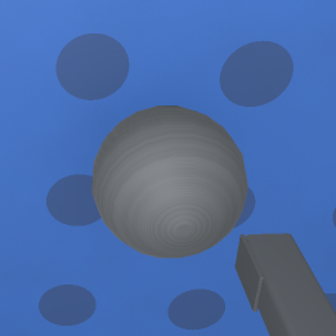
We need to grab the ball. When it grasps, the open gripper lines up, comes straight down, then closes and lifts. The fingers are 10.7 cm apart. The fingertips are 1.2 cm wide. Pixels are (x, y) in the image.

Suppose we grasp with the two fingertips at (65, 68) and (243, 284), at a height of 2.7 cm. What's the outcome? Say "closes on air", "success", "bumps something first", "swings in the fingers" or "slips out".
success
